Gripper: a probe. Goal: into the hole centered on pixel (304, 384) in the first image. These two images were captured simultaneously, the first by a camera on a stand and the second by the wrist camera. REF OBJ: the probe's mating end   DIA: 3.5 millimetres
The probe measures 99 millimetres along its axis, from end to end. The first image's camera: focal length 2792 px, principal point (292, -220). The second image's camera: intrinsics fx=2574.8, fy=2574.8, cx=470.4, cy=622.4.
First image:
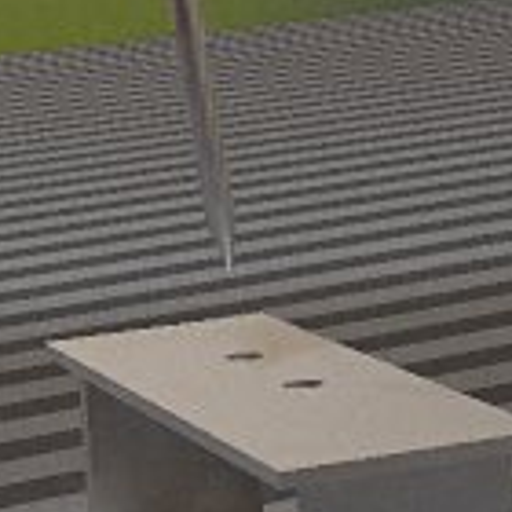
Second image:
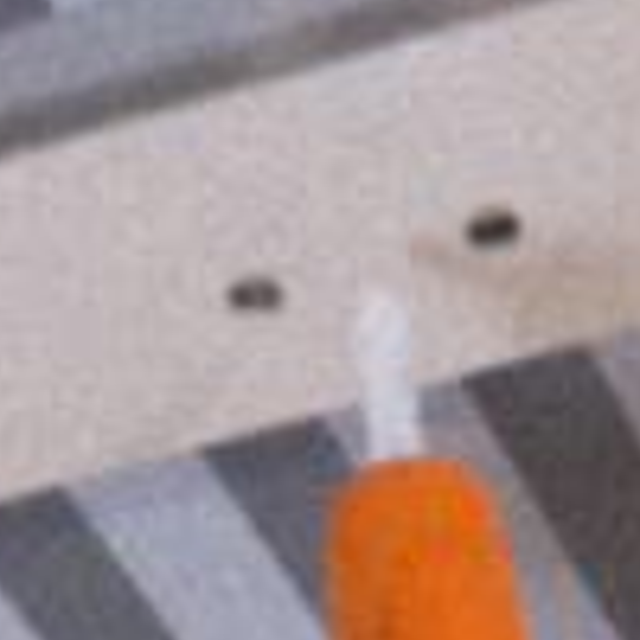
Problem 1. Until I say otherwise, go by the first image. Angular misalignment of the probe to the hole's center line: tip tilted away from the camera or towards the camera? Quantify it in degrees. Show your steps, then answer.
If it were straight, the probe would be seen about 81° from end-on
It's seen about 84° from end-on
Its tail end leans 84 - 81 = 3° away from the camera, so its tip points towards the camera
Answer: Towards, 3°
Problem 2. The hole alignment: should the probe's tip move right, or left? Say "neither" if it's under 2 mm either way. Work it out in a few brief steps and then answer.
Tip at (229, 269), hole at (304, 384)
Gap along the axis ≈ 11.9 mm
Pushed straight in, it lands at (237, 373)
Its miss has a component of 66.1 px left
Scale that way ≈ 8.8 px/mm
Offset = 66.1 / 8.8 = 7.5 mm
Answer: Right
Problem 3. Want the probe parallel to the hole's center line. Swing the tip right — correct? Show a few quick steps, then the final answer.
Tip at (229, 269)
20 mm back along its center line: (200, 98)
If it were straight, that would be at (217, 96)
The difference has a component of 17.7 px left
At about 8.65 px/mm, that's 17.7 / 8.65 = 2.0 mm
Its tail end leans asin(2.0 / 20) = 6° that way, so its tip points right
Answer: No
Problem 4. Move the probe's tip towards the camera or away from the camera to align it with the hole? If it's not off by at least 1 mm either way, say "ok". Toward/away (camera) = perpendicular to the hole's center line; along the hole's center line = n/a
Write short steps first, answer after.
The first image: tip at (229, 269), hole at (304, 384)
The second image: tip at (372, 289), hole at (254, 297)
Let g be the gap along the axis, d the offset away from the first image's camera, and s the offset to the right in the first image
s ≈ -7.5 mm
In the first image it looks 13.5 mm out along the axis: 0.98 g + 0.19 d = 13.5
In the second image it looks 8.8 mm across the axis (right is positive): 1.0 d + 0.05 s = 8.8
Solving: g = 12.0 mm, d = 9.2 mm
Answer: Towards
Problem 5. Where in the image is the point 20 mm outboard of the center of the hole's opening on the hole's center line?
(291, 205)
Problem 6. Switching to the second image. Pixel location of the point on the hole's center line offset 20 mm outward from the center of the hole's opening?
(246, 427)
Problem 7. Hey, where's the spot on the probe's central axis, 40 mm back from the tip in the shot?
(412, 540)
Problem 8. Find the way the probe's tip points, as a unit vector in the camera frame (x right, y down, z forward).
[-0.09, -0.50, 0.86]
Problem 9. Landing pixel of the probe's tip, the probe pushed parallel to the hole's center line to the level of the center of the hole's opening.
(371, 217)
